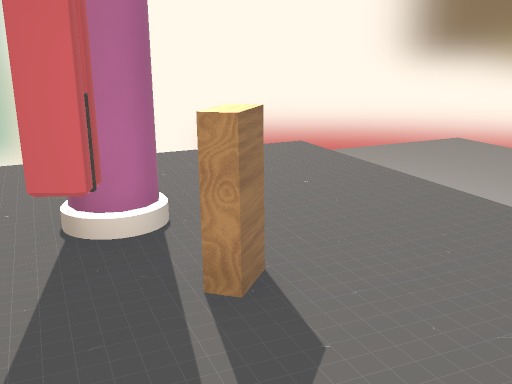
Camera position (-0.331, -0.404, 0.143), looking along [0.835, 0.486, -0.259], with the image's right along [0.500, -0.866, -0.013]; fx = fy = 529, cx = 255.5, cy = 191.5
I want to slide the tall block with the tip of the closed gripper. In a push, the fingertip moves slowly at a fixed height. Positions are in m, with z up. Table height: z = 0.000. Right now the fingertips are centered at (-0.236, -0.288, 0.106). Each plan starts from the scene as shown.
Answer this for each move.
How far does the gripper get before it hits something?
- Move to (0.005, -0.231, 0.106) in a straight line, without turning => About 0.149 m
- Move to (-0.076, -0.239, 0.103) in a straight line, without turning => About 0.147 m
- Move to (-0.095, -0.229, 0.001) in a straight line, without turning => About 0.135 m
